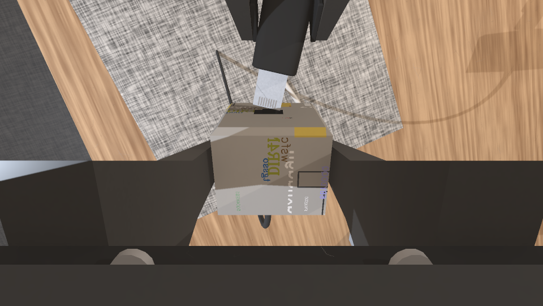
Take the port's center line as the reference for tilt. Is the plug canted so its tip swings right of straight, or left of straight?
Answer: Left
